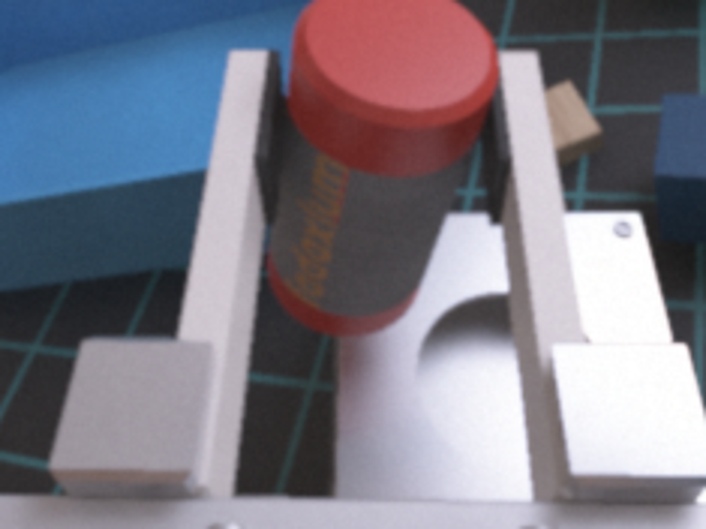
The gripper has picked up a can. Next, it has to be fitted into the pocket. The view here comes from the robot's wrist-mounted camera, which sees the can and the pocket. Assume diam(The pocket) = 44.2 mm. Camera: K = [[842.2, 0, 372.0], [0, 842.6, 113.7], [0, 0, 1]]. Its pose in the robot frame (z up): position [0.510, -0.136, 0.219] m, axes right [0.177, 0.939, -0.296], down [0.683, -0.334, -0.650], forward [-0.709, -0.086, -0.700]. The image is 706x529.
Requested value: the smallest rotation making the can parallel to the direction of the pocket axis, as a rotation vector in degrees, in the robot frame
[9, -2, 0]

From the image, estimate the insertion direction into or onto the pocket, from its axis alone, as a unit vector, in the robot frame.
[-0.06, -0.29, -0.96]

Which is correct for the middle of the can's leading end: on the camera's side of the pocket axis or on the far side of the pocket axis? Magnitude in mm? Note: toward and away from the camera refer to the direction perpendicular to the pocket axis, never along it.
Far side, 10.8 mm

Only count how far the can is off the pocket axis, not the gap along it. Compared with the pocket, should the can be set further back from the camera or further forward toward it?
Further forward

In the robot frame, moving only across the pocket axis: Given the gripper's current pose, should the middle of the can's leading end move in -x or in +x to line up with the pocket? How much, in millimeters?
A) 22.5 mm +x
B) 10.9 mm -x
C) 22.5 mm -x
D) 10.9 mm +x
A

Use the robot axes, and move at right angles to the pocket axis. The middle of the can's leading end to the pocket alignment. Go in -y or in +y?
+y

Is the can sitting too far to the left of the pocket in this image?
Yes

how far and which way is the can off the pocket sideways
40.2 mm left

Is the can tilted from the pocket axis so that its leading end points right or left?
Left

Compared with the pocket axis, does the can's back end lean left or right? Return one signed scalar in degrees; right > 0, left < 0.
8.8

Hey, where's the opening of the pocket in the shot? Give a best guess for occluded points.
(511, 375)

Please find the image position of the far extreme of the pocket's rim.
(513, 292)

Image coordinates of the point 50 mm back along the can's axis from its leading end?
(378, 125)

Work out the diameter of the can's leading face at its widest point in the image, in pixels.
135 px

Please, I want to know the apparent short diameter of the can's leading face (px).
116 px

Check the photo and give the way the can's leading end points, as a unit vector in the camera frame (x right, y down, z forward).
[-0.15, 0.67, 0.73]

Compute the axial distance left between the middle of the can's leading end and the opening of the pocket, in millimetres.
19.3 mm

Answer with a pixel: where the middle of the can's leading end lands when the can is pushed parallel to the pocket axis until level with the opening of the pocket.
(346, 313)
